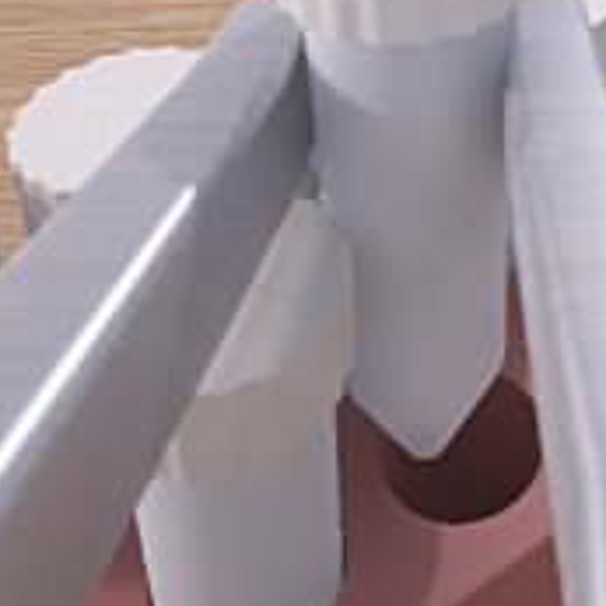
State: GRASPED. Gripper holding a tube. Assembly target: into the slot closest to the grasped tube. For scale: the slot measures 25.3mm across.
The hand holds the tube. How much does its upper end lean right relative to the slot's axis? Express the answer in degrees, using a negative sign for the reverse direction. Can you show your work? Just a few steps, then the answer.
Tip at [426, 440]
50 mm back along its center line: [416, 194]
If it were straight, that would be at [428, 193]
The difference has a component of 11.7 px left
At about 7.77 px/mm, that's 11.7 / 7.77 = 1.5 mm
Its upper end leans asin(1.5 / 50) = 2° that way, so its tip points right
Answer: -2
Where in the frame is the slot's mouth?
[463, 440]
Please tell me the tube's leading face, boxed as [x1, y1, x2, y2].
[406, 422, 446, 459]
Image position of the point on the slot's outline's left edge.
[379, 446]
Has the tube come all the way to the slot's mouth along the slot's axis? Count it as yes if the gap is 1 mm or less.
Yes
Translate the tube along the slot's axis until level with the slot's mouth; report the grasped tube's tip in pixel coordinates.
[426, 441]
